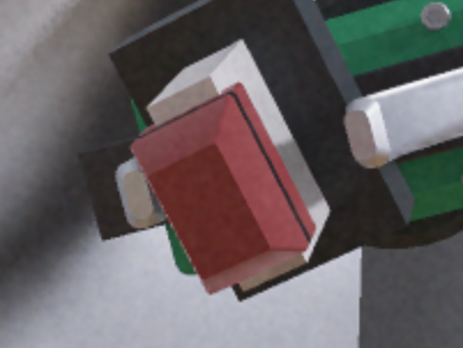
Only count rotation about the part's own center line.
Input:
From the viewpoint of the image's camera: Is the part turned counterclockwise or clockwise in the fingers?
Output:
counterclockwise
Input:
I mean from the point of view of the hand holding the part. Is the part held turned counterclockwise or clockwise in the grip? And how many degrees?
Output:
11° clockwise
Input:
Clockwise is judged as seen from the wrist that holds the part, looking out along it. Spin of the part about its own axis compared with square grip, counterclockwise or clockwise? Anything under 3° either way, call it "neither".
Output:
clockwise
